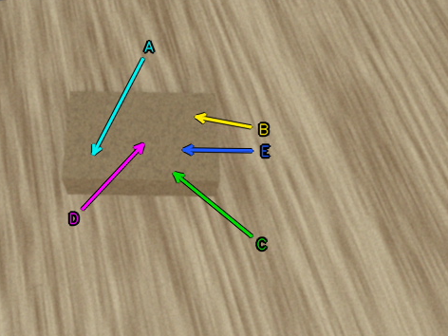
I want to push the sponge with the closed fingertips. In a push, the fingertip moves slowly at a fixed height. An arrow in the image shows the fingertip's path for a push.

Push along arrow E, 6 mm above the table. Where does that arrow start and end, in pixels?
From [251, 150] to [184, 149]

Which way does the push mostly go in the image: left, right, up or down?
left

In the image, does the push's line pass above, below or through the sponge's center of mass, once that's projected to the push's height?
Through it

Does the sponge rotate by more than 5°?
No.
